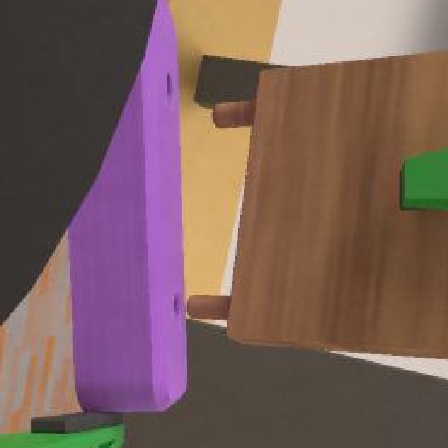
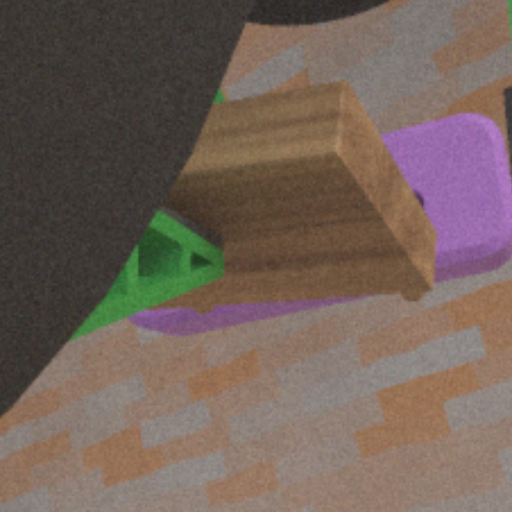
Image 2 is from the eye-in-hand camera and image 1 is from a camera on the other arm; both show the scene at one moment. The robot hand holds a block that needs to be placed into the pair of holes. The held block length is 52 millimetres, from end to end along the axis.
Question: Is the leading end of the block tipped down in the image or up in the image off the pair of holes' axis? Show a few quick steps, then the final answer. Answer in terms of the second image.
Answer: Leading end at (304, 296)
30 mm back along its center line: (227, 223)
If it were straight, that would be at (250, 265)
The difference has a component of 44.8 px up in the image
At about 6.66 px/mm, that's 44.8 / 6.66 = 6.7 mm
Its tail end leans asin(6.7 / 30) = 13° that way, so its leading end points down in the image
Answer: down
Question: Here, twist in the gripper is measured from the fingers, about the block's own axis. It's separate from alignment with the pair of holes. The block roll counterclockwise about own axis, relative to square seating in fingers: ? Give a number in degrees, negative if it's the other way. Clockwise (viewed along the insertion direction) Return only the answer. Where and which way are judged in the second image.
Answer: 1
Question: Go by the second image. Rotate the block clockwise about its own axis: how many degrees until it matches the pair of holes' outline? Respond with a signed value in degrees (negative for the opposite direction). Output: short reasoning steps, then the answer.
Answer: Across its leading end, its midline runs from (303, 309) to (306, 284)
Matched to the pair of holes, that would run from (305, 308) to (303, 284)
So it's rolled about 10° clockwise
Answer: -10
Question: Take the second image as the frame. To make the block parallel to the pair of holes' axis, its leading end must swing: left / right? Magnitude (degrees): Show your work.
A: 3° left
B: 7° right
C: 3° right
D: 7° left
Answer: Leading end at (304, 296)
30 mm back along its center line: (227, 223)
If it were straight, that would be at (250, 265)
The difference has a component of 25.0 px left
At about 6.33 px/mm, that's 25.0 / 6.33 = 3.9 mm
Its tail end leans asin(3.9 / 30) = 7° that way, so its leading end points right
Answer: D
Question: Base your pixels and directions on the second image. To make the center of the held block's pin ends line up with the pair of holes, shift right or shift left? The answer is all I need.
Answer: left
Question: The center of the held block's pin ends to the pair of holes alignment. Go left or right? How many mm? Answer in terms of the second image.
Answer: left, 2.2 mm
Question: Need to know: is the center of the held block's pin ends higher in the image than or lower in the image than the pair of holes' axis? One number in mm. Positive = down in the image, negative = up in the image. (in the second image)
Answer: 12.7
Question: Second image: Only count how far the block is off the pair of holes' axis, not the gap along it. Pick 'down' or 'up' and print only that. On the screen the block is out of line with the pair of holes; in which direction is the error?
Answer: down
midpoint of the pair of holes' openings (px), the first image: (173, 201)
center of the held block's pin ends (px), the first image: (203, 210)
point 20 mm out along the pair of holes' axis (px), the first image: (280, 193)
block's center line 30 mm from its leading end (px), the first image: (350, 208)
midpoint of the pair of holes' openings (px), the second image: (298, 232)
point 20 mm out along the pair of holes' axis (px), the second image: (265, 205)
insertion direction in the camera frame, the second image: [0.32, 0.04, 0.95]
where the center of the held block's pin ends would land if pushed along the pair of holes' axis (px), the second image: (310, 299)
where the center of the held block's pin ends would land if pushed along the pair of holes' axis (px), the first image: (184, 211)
